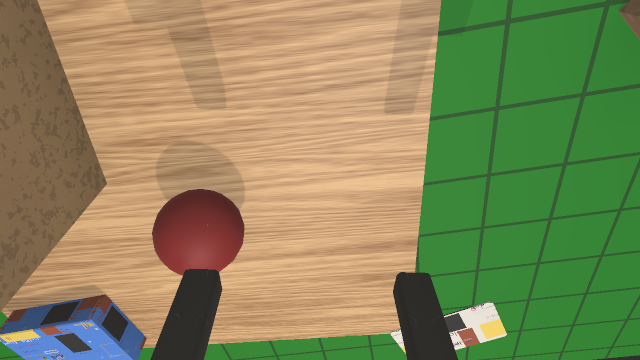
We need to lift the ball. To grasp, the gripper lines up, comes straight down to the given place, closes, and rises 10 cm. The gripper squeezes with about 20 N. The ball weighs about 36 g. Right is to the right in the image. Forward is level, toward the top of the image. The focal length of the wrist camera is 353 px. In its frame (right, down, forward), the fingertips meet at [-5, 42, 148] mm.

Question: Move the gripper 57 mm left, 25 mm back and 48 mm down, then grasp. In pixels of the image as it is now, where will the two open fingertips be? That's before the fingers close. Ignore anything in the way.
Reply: [146, 240] and [273, 242]

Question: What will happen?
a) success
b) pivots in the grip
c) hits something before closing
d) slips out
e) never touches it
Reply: a

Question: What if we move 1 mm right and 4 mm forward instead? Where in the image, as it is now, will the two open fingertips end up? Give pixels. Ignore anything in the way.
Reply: [221, 272] and [396, 274]
